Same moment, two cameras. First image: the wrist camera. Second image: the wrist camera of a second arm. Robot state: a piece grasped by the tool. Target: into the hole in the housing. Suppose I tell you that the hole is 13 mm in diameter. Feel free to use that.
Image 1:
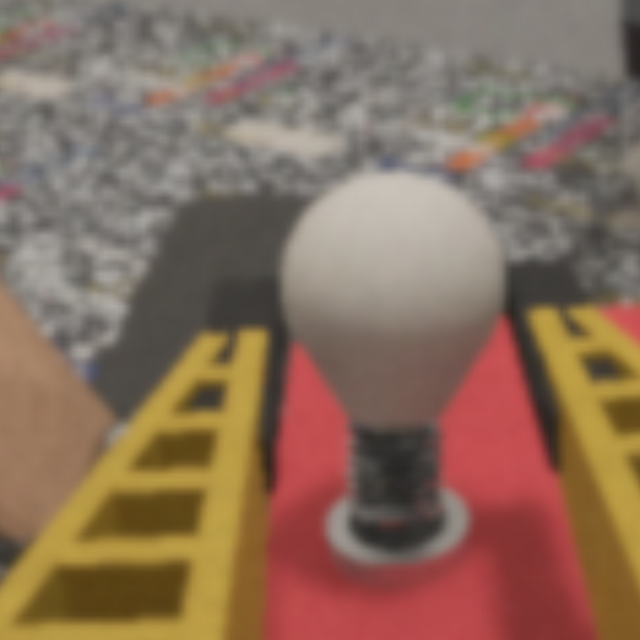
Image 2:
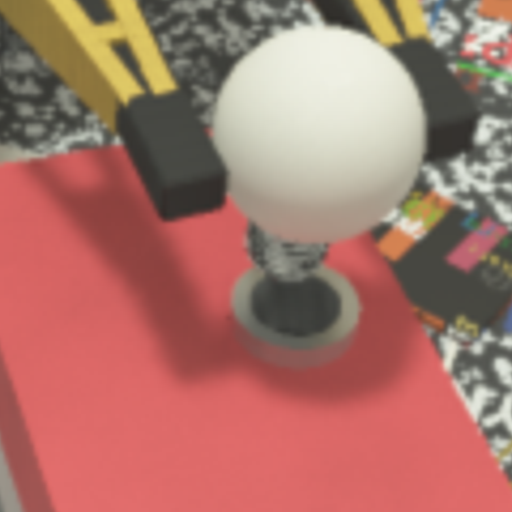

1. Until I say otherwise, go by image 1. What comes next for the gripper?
Swing the piece's tail end 5 degrees left and 17 degrees towards the camera, pivoting on its lower end. Shift the piece 5 mm away from the camera. Then slide it straight in.
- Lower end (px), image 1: (395, 507)
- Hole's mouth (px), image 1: (397, 520)
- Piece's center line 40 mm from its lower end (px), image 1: (393, 176)
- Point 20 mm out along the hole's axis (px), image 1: (384, 387)
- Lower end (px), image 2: (285, 245)
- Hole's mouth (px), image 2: (295, 302)
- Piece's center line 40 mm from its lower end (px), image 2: (335, 76)
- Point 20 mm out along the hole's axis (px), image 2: (312, 193)
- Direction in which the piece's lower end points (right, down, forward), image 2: [-0.08, 0.37, 0.92]
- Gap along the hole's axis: 6 mm
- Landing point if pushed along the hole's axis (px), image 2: (281, 276)
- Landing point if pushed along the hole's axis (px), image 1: (399, 546)
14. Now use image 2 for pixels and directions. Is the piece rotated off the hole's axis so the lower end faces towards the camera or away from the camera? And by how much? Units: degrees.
Away, 17 degrees
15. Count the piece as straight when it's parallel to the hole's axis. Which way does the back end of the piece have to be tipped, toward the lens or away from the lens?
Away from the lens
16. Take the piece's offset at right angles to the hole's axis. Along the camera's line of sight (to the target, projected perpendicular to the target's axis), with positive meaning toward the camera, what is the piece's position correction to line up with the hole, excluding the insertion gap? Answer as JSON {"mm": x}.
{"mm": 5}
